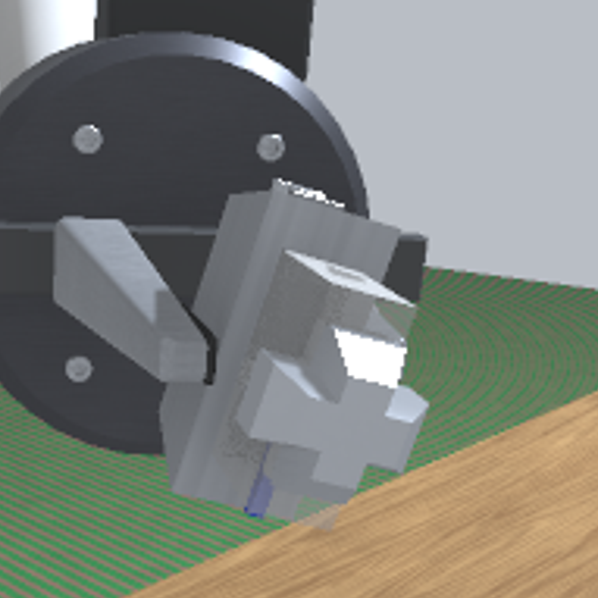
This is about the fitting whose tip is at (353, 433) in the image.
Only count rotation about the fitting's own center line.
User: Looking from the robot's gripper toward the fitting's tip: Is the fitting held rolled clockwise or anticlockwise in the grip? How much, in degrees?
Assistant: Anticlockwise, 14°
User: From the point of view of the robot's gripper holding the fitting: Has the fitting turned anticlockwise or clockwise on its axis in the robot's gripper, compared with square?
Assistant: Anticlockwise
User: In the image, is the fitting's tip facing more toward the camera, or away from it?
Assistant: Toward
